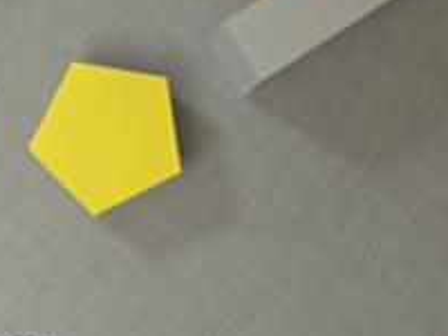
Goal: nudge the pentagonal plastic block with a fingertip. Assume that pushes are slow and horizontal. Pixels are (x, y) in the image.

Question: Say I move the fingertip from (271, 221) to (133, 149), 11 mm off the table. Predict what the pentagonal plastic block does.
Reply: It slides along with almost no turn.
